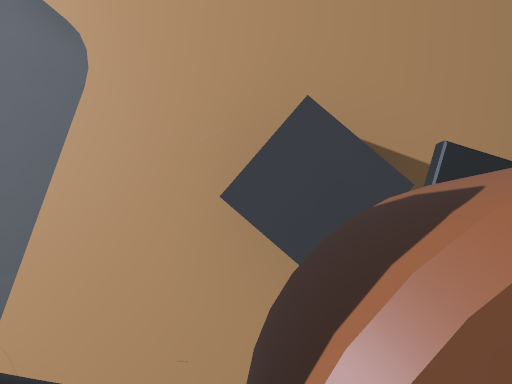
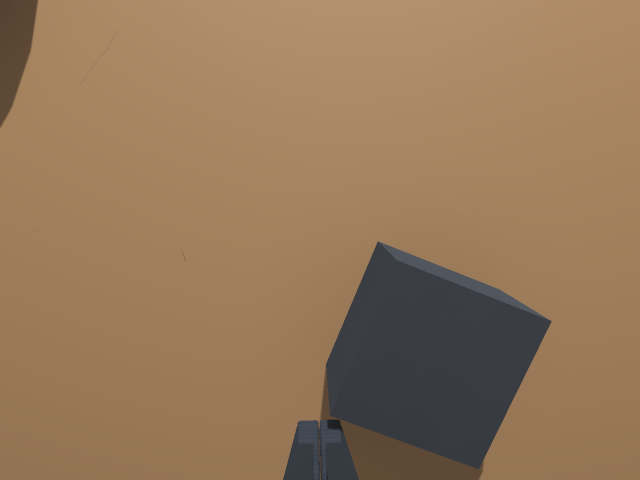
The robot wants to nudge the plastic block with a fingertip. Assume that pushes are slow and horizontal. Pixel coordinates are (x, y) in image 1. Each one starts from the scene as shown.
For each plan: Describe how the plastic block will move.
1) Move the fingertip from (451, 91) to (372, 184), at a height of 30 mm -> It slides, and turns clockwise by about 15° (seen from above).
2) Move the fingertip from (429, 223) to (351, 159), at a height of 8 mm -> It slides, and turns counterclockwise by about 35° (seen from above).
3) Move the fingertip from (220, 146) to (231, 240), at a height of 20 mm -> It slides, and turns counterclockwise by about 30° (seen from above).
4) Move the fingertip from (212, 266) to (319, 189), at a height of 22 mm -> It slides along with almost no turn.
